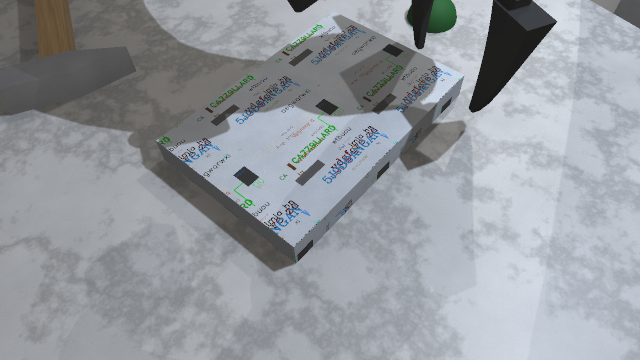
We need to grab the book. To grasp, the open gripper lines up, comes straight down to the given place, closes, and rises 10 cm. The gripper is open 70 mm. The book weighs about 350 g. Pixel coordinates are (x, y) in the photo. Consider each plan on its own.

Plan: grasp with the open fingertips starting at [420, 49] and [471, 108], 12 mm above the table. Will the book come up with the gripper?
No

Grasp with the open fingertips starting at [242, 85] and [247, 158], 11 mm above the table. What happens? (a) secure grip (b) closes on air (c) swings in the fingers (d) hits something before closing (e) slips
d
